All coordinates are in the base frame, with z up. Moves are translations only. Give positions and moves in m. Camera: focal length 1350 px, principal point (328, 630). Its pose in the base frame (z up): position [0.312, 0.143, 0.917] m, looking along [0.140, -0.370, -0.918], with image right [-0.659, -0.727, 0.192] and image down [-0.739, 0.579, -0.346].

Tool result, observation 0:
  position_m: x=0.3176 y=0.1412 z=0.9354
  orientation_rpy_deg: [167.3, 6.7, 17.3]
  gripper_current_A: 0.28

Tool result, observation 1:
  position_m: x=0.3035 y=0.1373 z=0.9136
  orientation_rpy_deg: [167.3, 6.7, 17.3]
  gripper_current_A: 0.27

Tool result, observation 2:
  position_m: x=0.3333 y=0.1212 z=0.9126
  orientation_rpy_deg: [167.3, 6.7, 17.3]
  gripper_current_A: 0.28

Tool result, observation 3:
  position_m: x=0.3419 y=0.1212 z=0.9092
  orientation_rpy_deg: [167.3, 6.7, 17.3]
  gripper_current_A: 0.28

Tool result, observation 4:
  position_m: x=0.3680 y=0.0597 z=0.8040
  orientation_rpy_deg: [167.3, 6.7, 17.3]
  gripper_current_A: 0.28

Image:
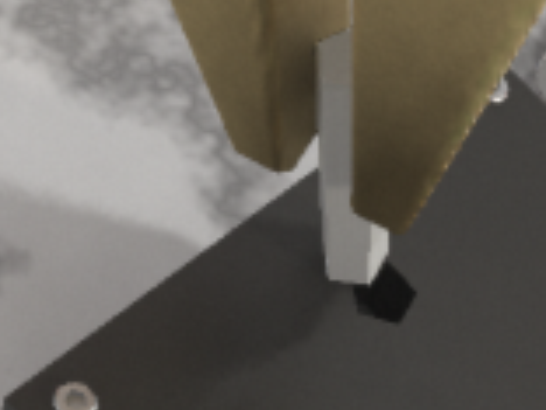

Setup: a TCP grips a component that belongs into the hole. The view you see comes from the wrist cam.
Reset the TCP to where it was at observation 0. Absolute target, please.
x=0.3176 y=0.1412 z=0.9354
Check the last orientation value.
[167.3, 6.7, 17.3]
